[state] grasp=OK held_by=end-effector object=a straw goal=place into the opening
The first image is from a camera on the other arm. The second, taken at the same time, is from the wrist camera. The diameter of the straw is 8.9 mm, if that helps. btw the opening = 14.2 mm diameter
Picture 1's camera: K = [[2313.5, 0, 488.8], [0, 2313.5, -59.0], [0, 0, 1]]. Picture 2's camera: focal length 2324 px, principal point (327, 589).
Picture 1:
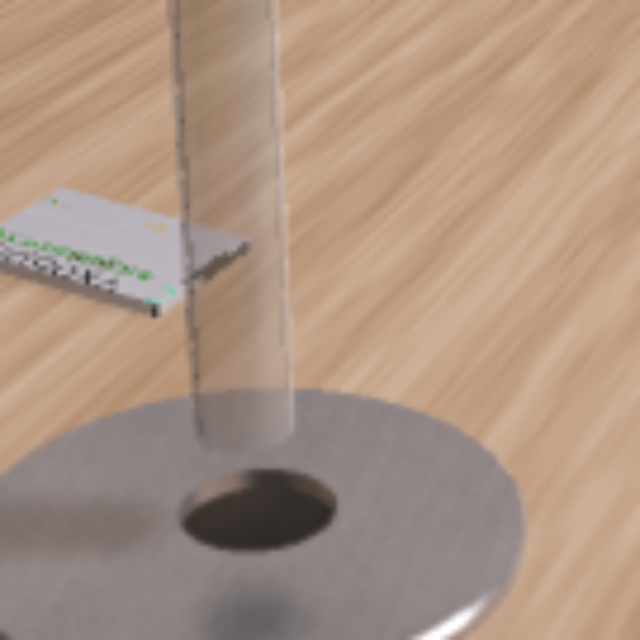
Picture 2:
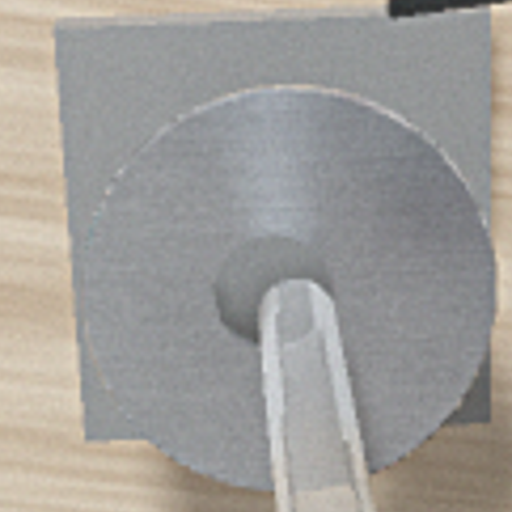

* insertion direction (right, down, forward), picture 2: [-0.06, -0.40, 0.92]
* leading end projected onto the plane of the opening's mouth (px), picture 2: (292, 293)
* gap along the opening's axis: 9.4 mm
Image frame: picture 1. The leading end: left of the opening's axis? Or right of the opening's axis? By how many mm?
0.9 mm left
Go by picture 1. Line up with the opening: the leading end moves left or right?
right
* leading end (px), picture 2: (296, 316)
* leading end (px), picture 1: (243, 427)
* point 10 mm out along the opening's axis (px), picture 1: (253, 408)
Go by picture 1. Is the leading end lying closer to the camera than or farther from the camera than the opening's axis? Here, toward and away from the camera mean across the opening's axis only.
closer
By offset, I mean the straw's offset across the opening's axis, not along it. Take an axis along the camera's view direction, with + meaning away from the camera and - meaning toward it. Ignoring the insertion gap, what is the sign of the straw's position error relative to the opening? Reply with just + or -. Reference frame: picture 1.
-
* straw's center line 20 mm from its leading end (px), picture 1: (233, 216)
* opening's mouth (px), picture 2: (273, 293)
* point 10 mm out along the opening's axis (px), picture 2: (276, 317)
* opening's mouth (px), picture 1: (257, 509)
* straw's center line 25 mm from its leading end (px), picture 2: (306, 384)
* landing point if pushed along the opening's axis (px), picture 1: (248, 522)
